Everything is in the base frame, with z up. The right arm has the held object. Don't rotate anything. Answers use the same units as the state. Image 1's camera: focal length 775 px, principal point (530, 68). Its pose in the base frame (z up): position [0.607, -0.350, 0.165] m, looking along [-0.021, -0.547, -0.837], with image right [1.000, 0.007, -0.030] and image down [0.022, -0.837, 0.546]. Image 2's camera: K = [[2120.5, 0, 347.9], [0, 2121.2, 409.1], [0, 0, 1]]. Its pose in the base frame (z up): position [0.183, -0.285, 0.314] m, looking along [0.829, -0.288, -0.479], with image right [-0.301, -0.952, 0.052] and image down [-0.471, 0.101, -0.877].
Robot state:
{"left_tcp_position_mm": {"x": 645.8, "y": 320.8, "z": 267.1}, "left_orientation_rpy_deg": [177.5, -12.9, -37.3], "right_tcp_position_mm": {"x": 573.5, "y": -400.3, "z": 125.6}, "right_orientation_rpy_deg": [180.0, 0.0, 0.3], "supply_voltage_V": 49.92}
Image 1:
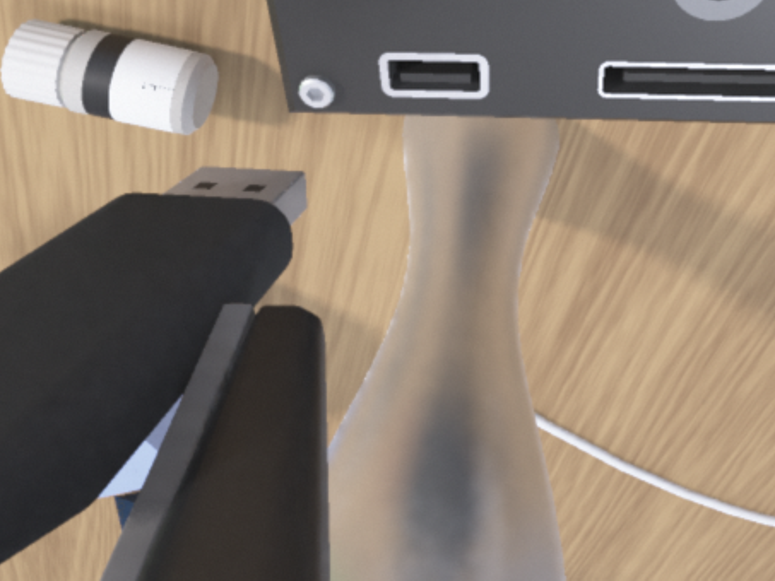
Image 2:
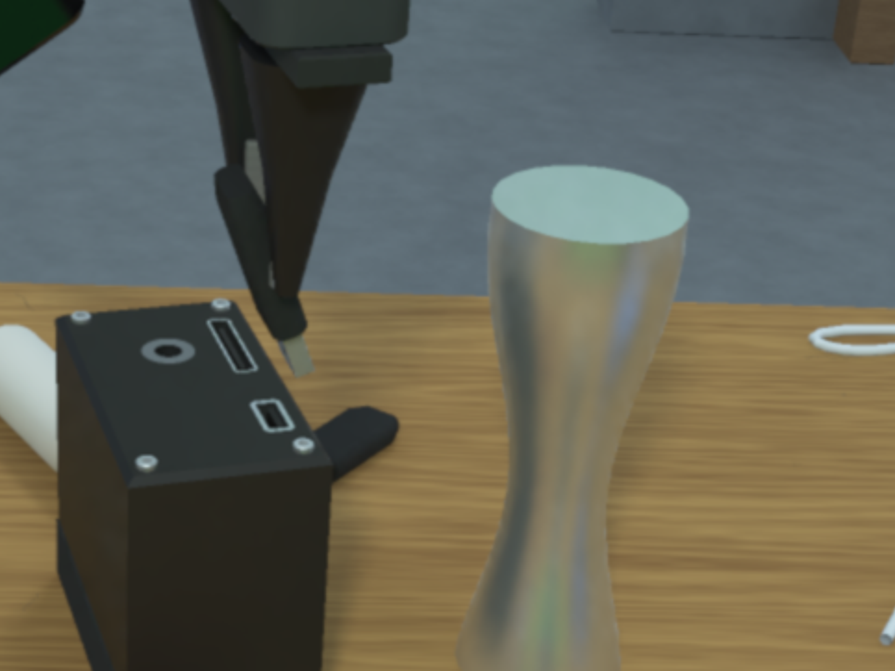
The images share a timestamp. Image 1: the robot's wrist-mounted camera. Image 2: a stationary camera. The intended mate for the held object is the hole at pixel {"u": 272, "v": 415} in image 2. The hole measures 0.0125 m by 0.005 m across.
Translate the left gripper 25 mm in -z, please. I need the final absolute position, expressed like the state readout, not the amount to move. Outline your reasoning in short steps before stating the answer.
Now at {"x": 645.8, "y": 320.8, "z": 267.1}
Move by {"x": 0.0, "y": 0.0, "z": -25.0}
x: 645.8 + 0.0 = 645.8
y: 320.8 + 0.0 = 320.8
z: 267.1 - 25.0 = 242.1
Answer: {"x": 645.8, "y": 320.8, "z": 242.1}
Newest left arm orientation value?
[177.5, -12.9, -37.3]
